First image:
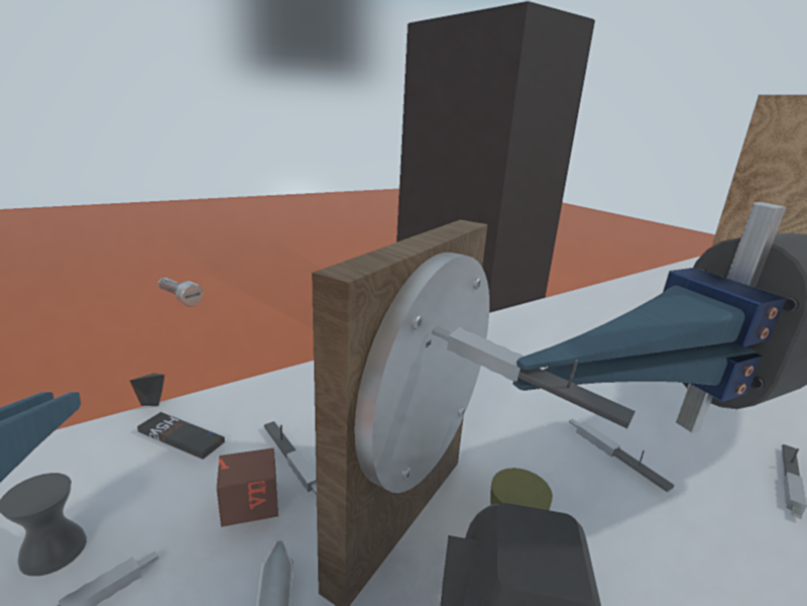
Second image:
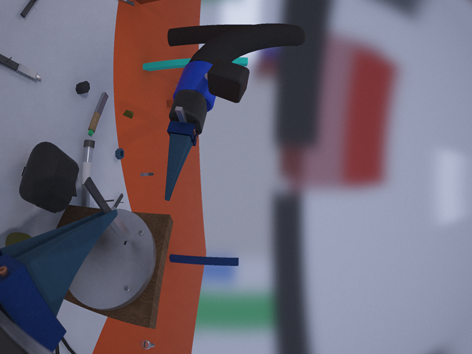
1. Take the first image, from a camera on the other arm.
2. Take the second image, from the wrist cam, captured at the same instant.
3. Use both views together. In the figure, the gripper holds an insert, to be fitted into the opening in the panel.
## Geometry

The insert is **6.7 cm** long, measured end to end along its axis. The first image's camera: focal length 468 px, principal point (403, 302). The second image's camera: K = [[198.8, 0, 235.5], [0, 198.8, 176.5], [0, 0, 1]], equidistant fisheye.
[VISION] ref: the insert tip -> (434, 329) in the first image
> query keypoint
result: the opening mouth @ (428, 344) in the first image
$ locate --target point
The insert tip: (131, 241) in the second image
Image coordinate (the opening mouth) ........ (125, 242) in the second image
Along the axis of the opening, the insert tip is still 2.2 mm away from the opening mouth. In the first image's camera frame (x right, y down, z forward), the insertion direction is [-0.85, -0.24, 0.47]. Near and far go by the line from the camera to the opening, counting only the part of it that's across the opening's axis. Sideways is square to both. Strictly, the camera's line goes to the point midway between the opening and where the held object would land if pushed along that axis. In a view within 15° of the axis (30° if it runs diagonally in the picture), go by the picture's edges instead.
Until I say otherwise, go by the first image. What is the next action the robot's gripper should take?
Tilt the insert's back end 7° up in the image, pivoting on its leading end. Roll it 6° clockwise, as seen from its back end. Shift the insert 0.006 m down in the image and 0.004 m away from the camera. Then push it straight in.
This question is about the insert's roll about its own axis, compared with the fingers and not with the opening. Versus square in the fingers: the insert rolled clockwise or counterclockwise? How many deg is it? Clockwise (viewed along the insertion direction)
Hard to tell from this view: somewhere between 0° and 46° counterclockwise. I'd look again from closer, or from another side.
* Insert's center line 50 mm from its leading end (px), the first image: (571, 392)
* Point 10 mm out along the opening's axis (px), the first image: (453, 352)
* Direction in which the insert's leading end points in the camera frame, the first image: [-0.80, -0.35, 0.50]
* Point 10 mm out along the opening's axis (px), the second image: (120, 237)
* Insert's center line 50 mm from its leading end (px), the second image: (99, 200)
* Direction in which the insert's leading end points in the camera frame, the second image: [0.08, 0.76, 0.65]
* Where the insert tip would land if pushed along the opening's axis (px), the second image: (132, 242)
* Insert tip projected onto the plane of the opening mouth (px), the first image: (428, 328)
